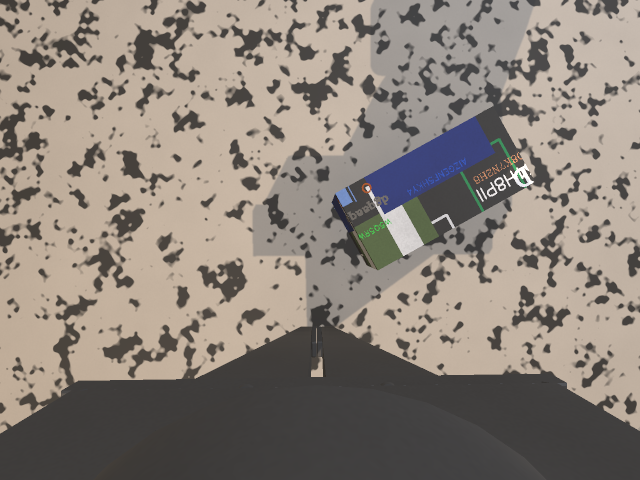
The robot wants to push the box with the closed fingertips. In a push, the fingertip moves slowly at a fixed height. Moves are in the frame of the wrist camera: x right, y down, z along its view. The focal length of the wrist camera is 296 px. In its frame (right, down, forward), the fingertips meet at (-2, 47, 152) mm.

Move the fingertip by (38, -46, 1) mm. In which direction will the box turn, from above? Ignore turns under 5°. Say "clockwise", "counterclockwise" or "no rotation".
no rotation

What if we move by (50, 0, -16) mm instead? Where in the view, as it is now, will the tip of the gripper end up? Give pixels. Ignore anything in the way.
(425, 343)

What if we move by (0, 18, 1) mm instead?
(316, 366)
